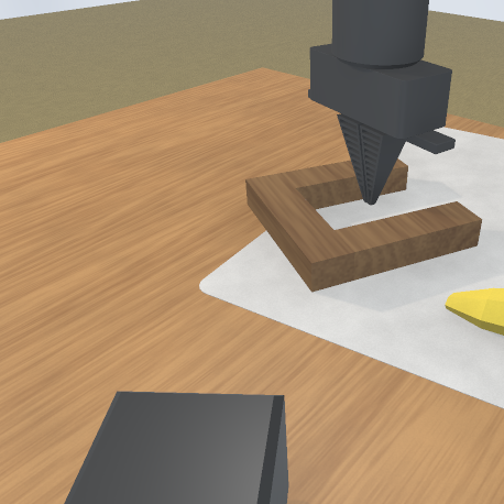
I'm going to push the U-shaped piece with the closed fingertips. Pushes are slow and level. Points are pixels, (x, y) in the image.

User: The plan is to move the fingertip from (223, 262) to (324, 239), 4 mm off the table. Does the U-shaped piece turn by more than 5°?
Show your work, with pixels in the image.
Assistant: In the image, it goes mostly right.
The center of mass is at (344, 214). Projected to the push's height, it's at (344, 221).
The push's line passes below the center of mass.
Pushing right, below the center of mass, turns it counterclockwise.
Answer: Yes.
